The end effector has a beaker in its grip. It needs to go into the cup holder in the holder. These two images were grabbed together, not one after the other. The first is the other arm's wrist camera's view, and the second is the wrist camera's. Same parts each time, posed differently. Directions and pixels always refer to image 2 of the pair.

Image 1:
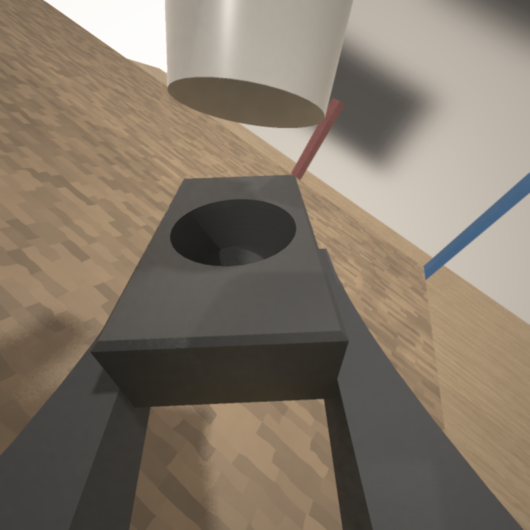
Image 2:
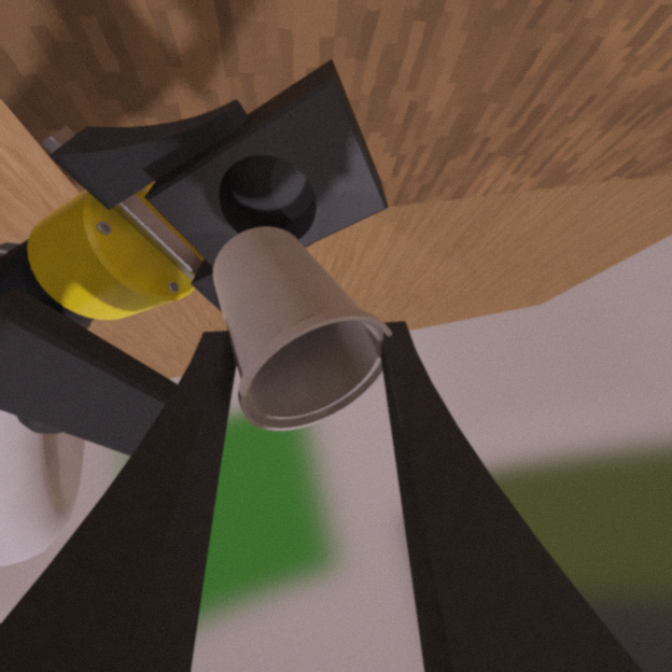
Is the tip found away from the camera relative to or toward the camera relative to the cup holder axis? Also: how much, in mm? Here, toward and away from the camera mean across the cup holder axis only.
6 mm away

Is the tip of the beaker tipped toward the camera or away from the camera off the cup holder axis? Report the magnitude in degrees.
8° away

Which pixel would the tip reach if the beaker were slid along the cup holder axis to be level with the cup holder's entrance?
(270, 223)

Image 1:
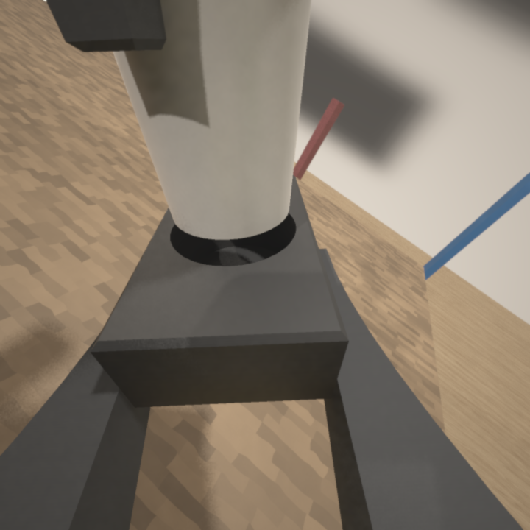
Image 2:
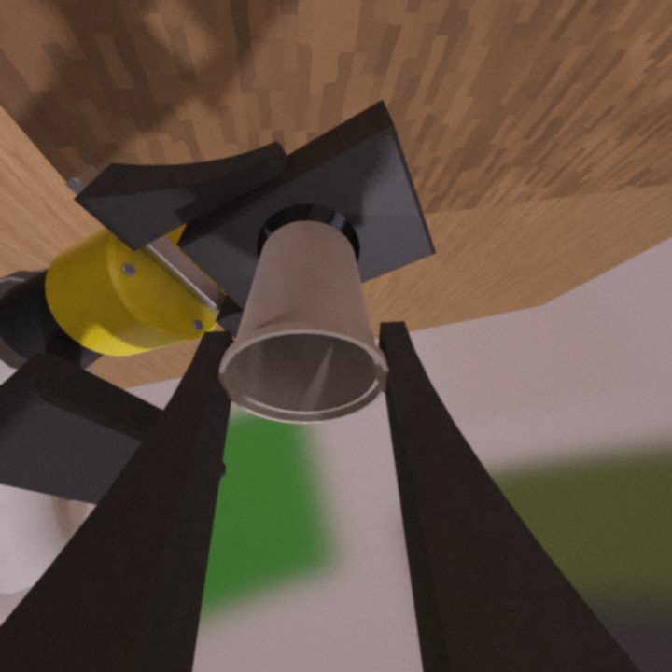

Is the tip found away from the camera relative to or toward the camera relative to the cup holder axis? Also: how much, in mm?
0 mm

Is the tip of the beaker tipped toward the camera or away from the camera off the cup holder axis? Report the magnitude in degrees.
0°

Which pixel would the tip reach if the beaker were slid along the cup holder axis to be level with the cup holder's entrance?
(309, 252)

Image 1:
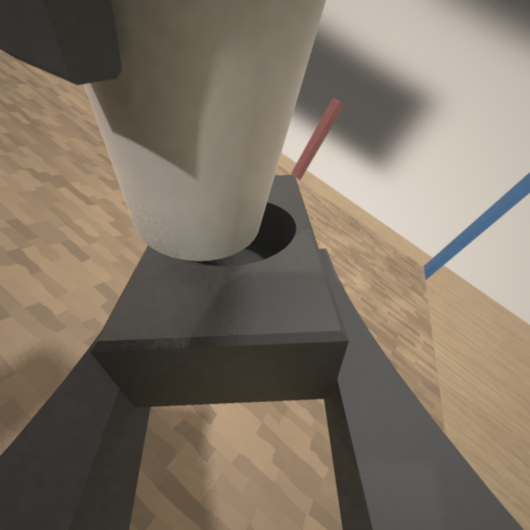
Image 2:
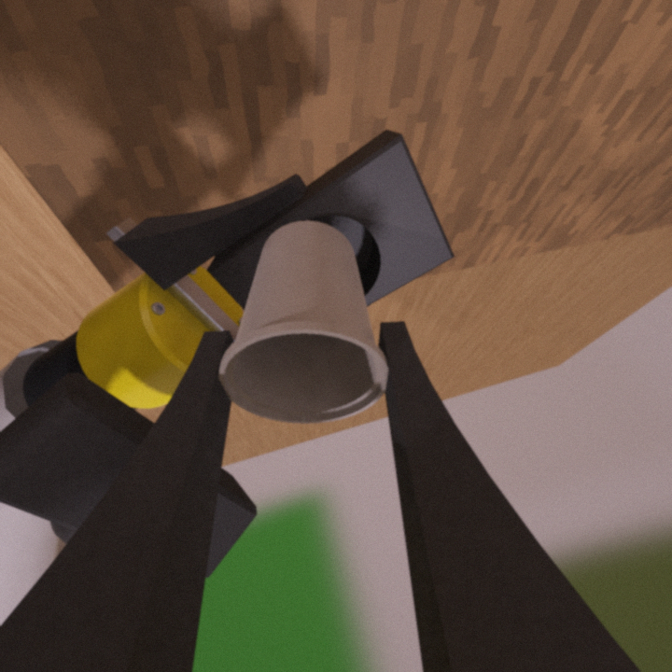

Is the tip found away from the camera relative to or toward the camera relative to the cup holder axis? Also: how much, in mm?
4 mm toward

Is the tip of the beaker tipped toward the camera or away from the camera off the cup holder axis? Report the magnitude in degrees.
14° toward

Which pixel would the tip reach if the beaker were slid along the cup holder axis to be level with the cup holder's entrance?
(308, 256)

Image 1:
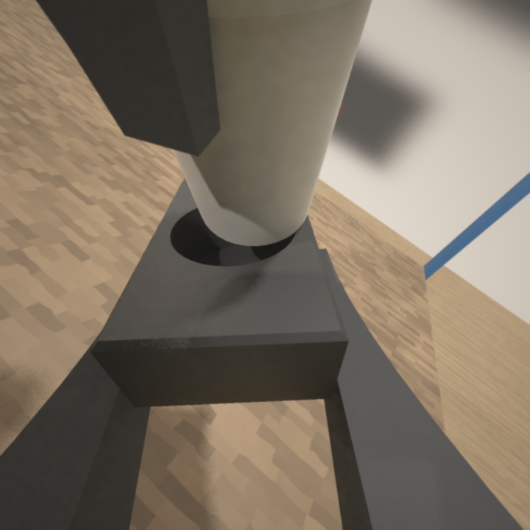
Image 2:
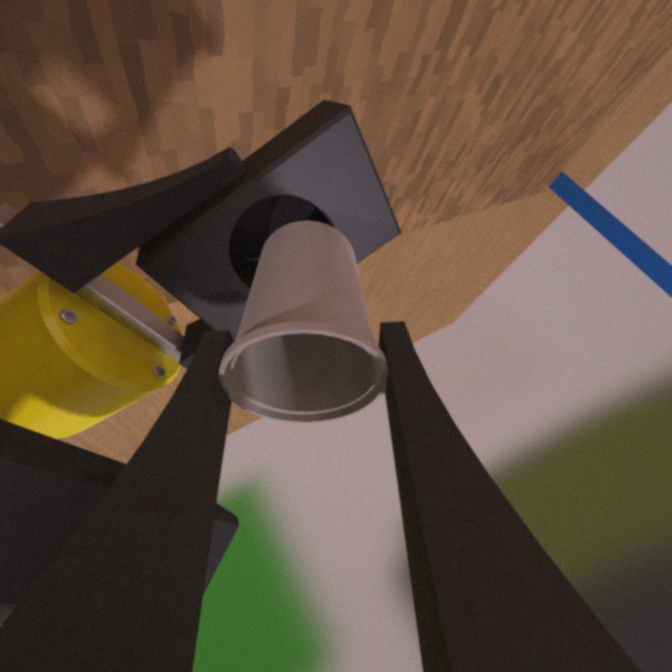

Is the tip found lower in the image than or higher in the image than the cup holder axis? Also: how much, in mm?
3 mm lower

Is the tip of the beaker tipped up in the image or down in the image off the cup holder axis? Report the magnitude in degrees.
10° up

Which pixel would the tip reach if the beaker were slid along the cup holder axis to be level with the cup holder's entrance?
(304, 256)

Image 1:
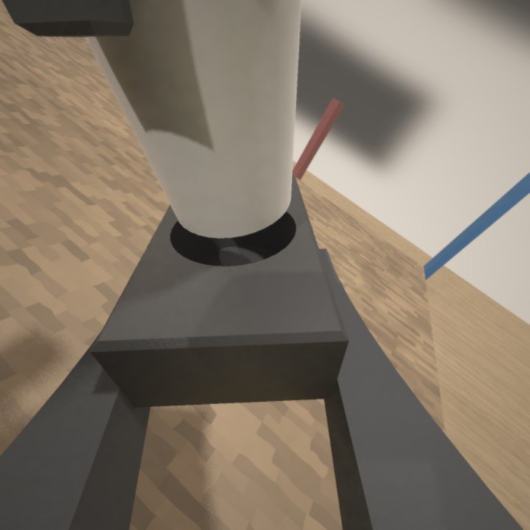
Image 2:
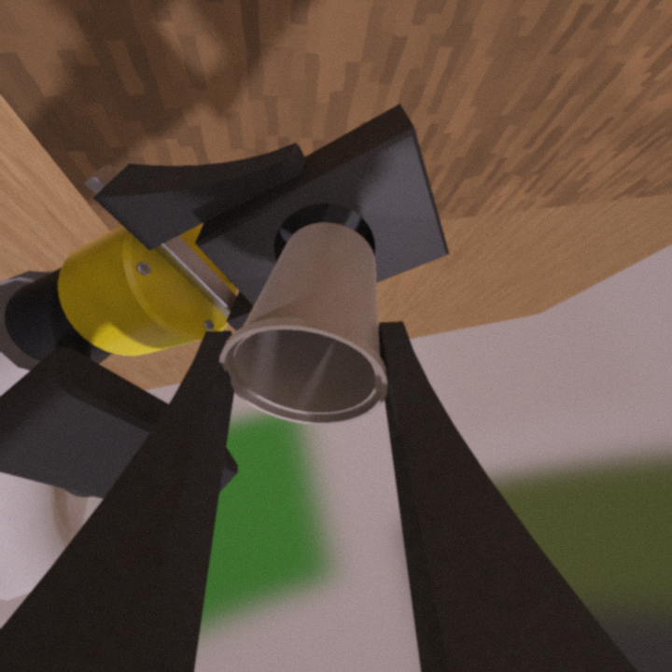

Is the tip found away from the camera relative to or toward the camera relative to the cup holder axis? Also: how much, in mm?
0 mm

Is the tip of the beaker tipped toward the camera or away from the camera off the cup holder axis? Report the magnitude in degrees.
0°

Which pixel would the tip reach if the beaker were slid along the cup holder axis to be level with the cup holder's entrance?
(328, 252)
